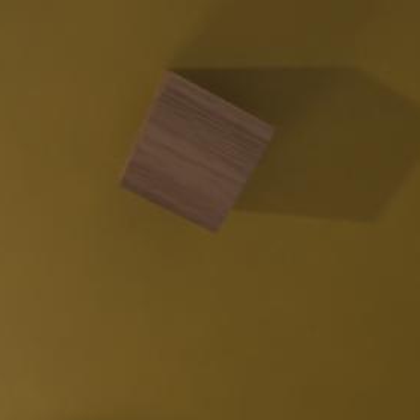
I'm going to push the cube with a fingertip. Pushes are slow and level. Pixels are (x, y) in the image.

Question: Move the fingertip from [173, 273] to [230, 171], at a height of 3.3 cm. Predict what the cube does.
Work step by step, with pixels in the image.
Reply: In the image, it goes mostly up.
The center of mass is at [189, 149].
The push's line passes right of the center of mass.
Pushing up, right of the center of mass, turns it counterclockwise.
Answer: It slides, and turns counterclockwise by about 45° (seen from above).
